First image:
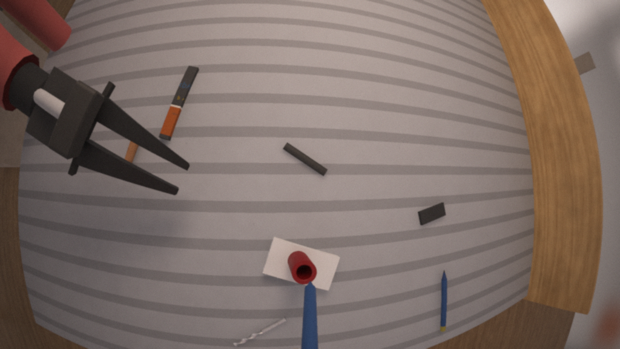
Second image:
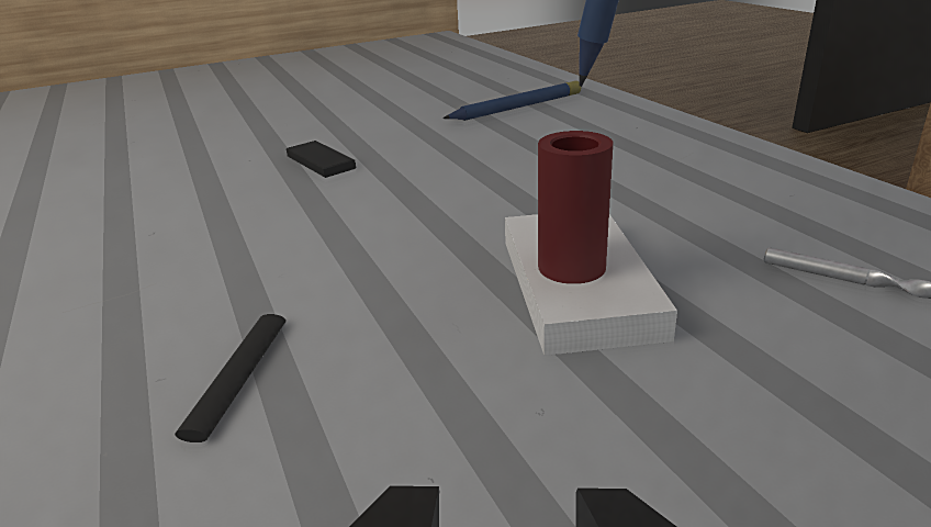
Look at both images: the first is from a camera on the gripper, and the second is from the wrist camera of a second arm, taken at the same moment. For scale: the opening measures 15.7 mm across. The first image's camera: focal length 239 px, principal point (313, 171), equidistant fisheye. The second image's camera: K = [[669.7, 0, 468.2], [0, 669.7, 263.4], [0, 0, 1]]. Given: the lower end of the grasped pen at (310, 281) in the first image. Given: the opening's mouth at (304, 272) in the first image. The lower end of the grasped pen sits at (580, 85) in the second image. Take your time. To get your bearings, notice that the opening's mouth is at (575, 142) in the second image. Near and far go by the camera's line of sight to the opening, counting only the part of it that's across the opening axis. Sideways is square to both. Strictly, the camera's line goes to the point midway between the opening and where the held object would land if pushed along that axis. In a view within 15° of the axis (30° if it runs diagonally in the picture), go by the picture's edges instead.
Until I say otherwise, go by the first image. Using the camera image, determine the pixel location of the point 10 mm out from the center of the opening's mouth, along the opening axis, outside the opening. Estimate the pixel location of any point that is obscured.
(305, 275)

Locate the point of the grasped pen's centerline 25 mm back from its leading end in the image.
(310, 294)

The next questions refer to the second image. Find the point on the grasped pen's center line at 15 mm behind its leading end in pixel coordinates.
(592, 40)

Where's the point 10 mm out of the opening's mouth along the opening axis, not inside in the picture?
(576, 113)

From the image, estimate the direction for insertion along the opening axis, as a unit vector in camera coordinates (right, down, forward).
[0.05, 0.87, 0.49]

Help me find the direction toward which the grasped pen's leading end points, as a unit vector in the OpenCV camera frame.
[-0.15, 0.81, 0.57]

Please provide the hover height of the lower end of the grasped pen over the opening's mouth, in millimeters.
18.0

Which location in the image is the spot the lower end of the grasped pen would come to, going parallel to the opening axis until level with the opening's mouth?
(578, 138)

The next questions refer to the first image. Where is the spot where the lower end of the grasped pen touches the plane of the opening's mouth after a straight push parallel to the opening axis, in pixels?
(307, 275)

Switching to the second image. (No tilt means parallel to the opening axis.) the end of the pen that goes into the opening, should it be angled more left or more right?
right

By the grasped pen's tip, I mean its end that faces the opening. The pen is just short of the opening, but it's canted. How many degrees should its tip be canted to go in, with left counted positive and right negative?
-12°

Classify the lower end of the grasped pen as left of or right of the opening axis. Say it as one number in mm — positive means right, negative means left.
1.1

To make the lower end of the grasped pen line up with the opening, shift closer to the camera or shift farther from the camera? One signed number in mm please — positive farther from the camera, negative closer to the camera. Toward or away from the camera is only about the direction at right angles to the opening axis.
-3.9

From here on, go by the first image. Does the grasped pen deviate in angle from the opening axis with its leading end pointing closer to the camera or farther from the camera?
closer

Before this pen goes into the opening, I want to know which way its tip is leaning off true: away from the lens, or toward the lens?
Toward the lens

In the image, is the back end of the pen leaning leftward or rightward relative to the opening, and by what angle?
Leftward, 13°

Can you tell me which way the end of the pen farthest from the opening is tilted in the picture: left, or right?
Left

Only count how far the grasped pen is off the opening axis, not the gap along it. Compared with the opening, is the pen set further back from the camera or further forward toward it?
Further back

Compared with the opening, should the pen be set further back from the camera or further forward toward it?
Further forward
